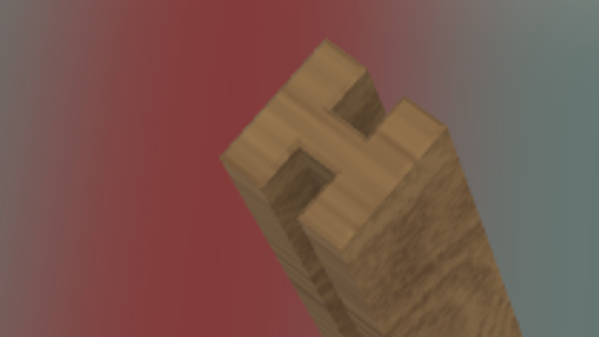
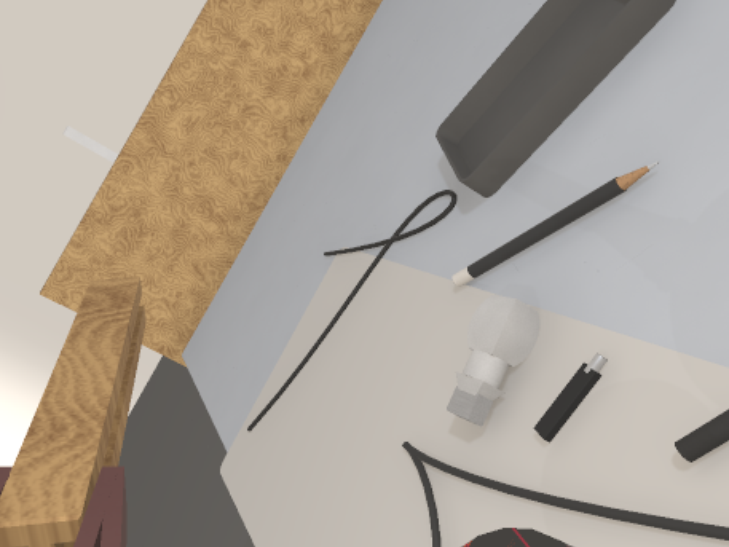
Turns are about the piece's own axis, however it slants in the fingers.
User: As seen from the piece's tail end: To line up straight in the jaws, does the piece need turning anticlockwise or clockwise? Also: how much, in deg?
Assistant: Clockwise, 4°
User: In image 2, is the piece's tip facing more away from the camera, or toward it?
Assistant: Away
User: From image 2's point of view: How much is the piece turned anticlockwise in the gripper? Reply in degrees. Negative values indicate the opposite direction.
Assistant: 4
